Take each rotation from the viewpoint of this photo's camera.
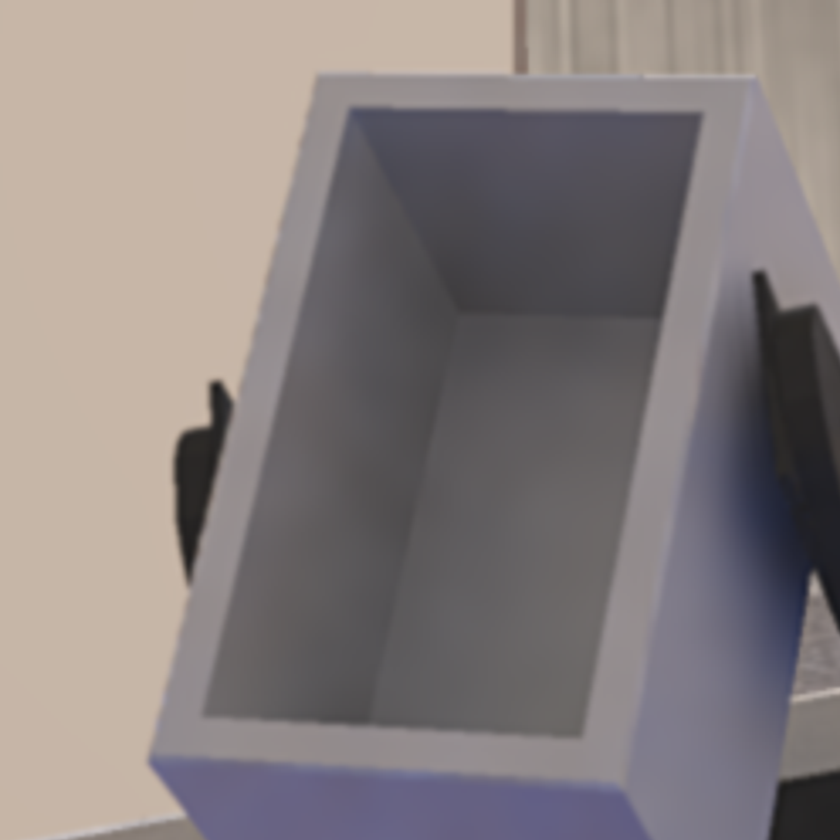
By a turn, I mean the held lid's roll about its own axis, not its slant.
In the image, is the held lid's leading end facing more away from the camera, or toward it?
Toward
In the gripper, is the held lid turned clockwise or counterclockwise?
Clockwise
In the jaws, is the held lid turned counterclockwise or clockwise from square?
Clockwise
